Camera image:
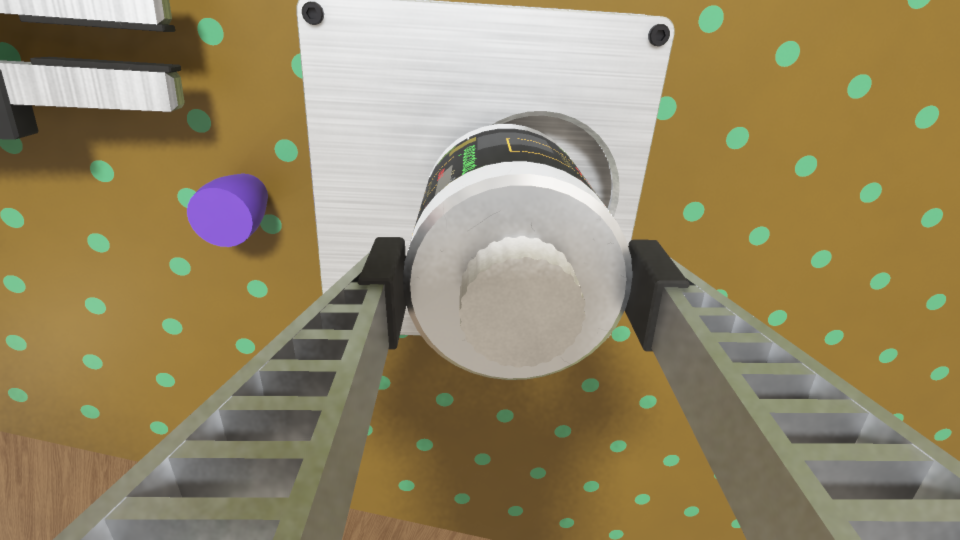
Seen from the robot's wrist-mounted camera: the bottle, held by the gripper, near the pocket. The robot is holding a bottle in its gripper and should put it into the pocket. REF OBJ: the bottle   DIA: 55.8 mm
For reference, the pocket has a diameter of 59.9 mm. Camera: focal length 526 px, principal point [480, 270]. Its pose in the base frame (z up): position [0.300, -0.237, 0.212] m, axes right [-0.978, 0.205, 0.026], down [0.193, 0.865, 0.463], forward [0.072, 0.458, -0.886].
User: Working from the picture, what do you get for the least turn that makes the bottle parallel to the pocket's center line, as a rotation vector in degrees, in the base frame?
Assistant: [-3, 0, 0]
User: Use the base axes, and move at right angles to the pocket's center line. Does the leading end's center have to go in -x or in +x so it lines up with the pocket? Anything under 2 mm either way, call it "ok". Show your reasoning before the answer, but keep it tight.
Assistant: Move right ≈ 11.6 mm, along [-1.00, -0.08, 0.00]
Move away from the camera ≈ 5.2 mm, along [-0.08, 1.00, 0.00]
x: 11.6 × -1.0 + 5.2 × -0.08 = -12.0 mm
Answer: -x
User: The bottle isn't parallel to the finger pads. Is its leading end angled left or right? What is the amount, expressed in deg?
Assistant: 0°
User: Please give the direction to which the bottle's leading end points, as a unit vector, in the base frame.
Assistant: [0.00, 0.05, -1.00]
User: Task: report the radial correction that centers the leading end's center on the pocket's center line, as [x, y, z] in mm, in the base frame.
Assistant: [-11.9, 4.3, 0.0]
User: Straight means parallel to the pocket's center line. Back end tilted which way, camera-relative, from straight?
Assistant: Toward the camera.
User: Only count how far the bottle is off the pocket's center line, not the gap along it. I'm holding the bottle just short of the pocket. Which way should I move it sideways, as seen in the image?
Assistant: Right.
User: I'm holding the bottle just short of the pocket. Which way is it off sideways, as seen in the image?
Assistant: Left.
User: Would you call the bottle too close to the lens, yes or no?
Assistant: Yes
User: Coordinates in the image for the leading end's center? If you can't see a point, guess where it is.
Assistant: [503, 202]
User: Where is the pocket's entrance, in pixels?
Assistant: [534, 197]
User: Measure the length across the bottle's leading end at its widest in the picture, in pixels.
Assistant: 144 px
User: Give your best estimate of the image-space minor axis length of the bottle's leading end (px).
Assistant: 137 px
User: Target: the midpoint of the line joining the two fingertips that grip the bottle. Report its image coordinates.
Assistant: [515, 270]
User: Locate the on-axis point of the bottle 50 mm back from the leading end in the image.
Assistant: [512, 258]
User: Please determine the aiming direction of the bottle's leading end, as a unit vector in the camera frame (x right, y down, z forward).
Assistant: [-0.01, -0.42, 0.91]
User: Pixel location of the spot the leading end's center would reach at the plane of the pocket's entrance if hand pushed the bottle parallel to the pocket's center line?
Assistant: [501, 193]
